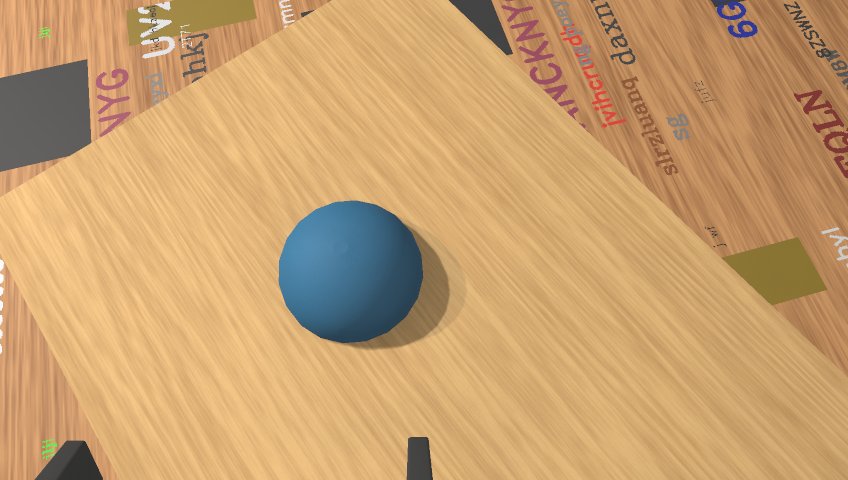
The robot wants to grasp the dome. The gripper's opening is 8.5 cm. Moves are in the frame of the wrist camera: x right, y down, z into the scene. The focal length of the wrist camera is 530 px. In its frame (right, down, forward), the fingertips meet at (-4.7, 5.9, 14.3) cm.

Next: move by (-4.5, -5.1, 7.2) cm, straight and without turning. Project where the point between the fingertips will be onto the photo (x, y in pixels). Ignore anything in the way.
(198, 259)

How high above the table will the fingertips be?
2.6 cm

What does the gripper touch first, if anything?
The dome

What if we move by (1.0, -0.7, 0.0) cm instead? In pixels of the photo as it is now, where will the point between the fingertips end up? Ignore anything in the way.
(288, 434)

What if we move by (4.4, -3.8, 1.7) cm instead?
(416, 310)

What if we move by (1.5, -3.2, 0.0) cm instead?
(306, 340)

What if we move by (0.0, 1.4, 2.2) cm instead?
(274, 476)

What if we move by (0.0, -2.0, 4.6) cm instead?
(293, 351)

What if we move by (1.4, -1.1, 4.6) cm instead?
(332, 376)

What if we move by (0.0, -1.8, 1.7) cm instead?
(269, 377)
